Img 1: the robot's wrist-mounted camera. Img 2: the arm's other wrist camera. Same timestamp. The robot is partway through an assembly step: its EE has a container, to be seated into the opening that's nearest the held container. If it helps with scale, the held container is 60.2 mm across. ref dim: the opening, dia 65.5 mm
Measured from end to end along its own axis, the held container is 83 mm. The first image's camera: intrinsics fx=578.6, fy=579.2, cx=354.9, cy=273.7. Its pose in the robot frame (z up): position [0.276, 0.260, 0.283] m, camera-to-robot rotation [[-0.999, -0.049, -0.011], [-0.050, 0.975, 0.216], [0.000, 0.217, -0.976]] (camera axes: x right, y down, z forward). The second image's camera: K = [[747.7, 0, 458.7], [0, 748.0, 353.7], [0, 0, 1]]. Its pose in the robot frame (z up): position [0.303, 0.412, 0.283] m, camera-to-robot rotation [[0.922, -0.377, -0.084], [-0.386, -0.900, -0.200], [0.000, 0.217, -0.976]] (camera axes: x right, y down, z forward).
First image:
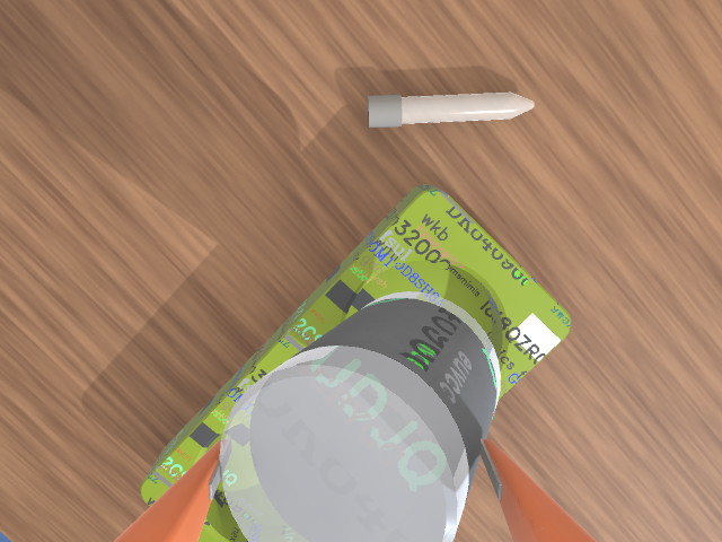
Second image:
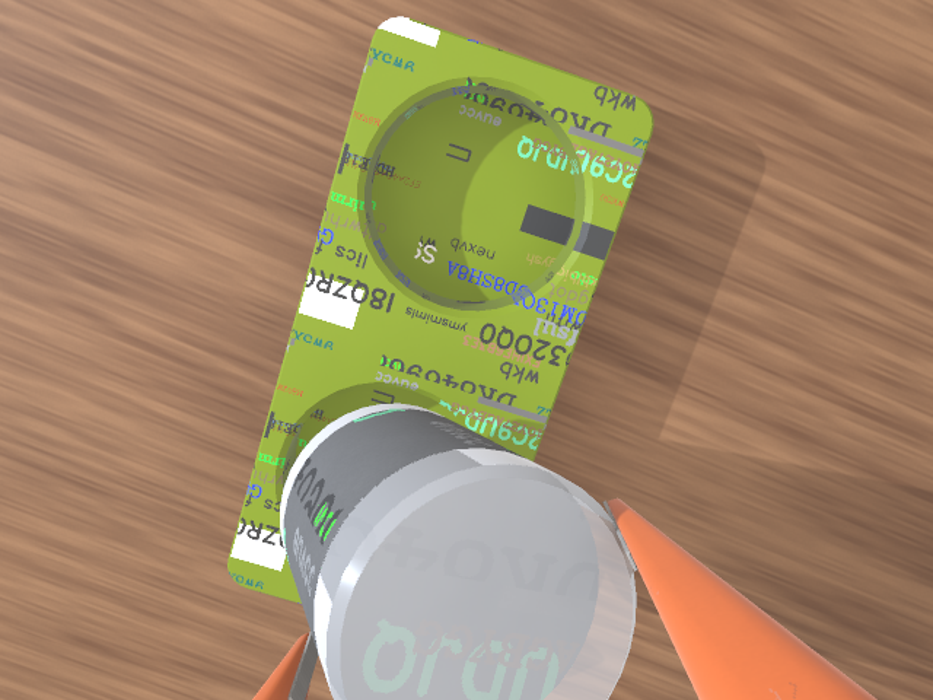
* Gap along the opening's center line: 26.3 mm
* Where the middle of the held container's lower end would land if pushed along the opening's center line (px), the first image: (409, 346)
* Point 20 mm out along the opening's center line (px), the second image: (377, 514)
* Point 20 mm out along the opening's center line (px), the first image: (429, 357)
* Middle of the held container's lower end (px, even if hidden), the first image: (416, 371)
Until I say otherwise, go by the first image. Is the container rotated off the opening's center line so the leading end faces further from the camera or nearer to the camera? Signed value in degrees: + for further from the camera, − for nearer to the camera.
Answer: +7.7
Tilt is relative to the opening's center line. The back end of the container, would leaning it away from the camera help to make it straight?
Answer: Yes
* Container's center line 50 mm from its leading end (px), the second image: (440, 568)
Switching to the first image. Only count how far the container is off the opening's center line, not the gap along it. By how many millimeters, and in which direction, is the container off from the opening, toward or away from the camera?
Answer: 1.0 mm away from the camera
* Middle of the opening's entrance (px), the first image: (423, 340)
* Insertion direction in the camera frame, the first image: [0.00, -0.22, 0.98]
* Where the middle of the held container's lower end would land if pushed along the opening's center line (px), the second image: (395, 473)
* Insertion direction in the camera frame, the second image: [0.00, -0.22, 0.98]
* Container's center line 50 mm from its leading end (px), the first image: (372, 430)
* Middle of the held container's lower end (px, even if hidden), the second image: (387, 507)
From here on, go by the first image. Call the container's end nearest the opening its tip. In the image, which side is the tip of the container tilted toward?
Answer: Right
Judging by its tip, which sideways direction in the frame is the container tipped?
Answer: Right
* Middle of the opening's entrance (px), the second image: (383, 487)
